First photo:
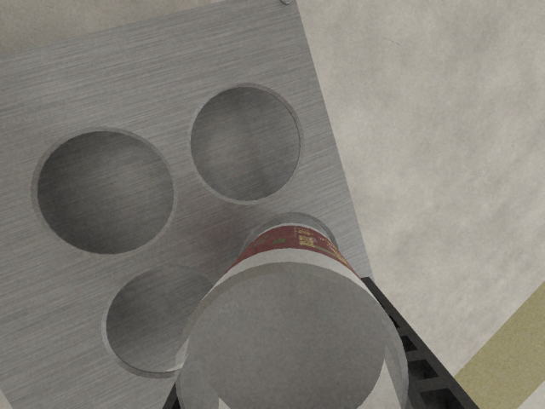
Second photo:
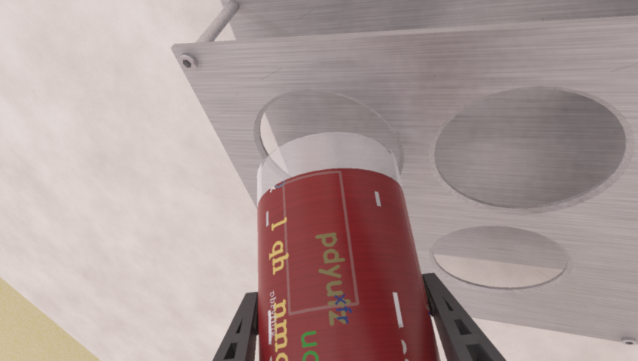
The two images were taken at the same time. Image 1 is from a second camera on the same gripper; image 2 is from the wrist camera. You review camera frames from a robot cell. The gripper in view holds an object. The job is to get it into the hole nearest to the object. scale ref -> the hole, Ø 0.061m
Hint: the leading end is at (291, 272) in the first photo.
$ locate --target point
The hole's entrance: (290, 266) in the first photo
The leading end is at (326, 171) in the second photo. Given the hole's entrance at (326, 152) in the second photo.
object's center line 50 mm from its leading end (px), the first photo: (291, 301)
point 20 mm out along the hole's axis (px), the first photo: (303, 278)
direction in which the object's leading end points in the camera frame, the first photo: [0.07, -0.03, 1.00]
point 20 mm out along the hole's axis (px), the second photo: (313, 188)
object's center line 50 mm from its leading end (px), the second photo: (340, 294)
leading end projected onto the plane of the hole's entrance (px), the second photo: (332, 153)
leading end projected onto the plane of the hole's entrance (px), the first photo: (286, 266)

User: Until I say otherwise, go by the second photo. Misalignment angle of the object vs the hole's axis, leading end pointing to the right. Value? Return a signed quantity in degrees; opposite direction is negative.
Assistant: -21

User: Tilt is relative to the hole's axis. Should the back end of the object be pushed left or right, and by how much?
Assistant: Left, 21°

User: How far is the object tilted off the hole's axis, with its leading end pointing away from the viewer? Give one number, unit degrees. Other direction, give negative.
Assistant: -5

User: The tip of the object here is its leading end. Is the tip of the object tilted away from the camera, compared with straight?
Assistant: No

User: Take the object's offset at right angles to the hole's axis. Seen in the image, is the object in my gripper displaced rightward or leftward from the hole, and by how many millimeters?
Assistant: Rightward, 2.7 mm

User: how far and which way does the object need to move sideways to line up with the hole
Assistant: 2.7 mm left

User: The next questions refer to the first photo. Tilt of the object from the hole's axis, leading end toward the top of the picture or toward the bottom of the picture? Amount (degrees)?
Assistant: down, 6°

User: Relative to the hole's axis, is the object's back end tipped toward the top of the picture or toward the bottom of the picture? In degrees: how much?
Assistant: up, 6°
